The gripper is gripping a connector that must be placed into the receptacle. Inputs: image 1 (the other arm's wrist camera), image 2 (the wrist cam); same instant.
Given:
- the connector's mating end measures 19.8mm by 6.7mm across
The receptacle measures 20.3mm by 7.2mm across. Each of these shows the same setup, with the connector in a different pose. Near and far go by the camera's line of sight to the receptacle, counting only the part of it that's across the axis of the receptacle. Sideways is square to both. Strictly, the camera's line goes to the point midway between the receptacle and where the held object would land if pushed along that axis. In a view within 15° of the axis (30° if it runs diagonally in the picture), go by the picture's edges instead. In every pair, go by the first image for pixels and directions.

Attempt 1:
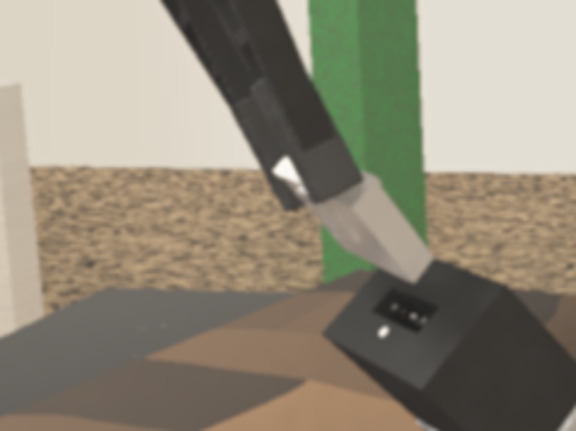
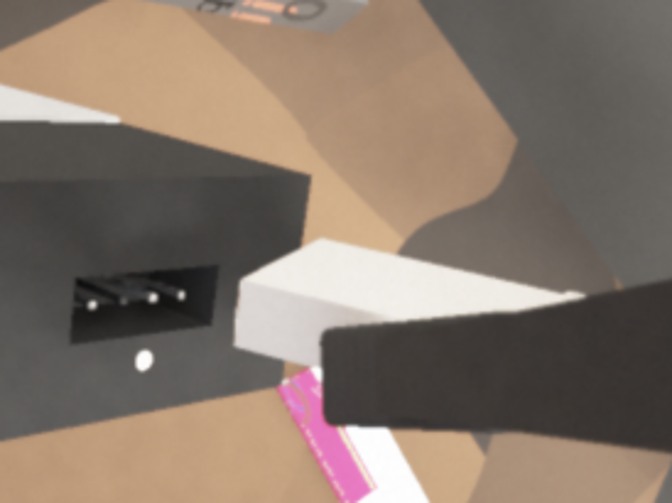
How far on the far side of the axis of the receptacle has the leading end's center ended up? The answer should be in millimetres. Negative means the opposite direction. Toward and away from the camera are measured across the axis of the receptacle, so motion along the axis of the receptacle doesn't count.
-3.5

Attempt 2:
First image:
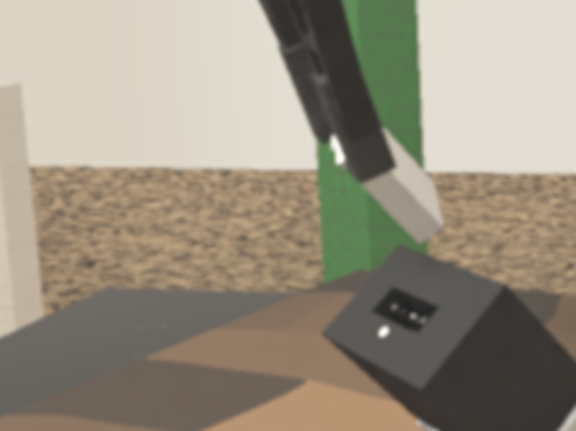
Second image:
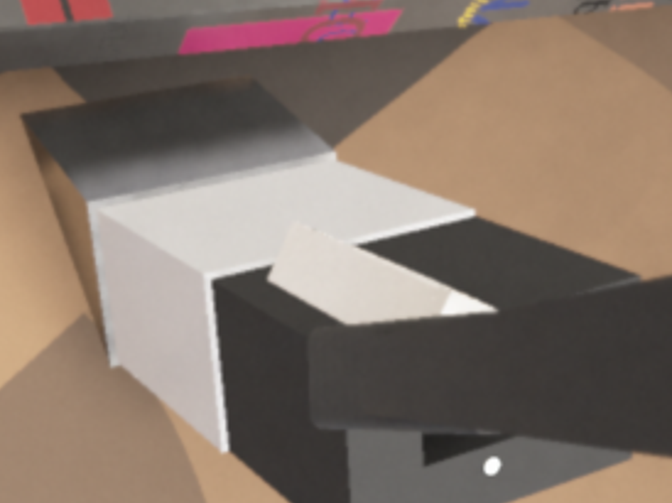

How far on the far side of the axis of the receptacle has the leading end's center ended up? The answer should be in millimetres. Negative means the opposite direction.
23.9
